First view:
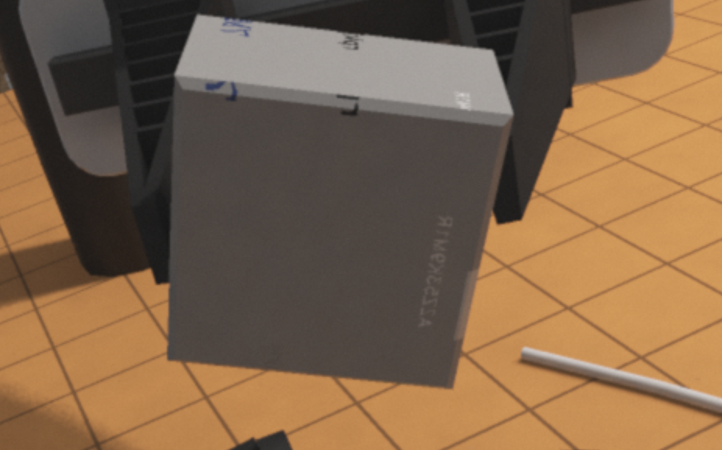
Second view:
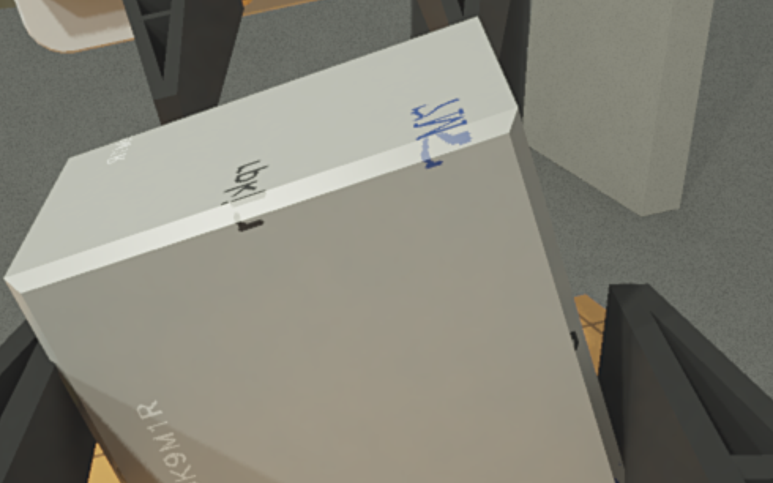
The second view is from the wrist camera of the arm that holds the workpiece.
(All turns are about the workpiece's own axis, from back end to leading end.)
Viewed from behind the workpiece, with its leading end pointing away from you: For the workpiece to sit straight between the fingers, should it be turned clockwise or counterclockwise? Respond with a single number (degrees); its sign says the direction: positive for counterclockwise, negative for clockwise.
-18
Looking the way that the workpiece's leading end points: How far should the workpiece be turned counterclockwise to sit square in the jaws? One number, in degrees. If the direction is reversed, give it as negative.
-18
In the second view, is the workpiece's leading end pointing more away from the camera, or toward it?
Away
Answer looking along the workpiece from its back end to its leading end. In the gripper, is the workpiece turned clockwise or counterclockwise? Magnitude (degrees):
Counterclockwise, 18°
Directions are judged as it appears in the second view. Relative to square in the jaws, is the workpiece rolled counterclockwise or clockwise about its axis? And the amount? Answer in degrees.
Counterclockwise, 18°
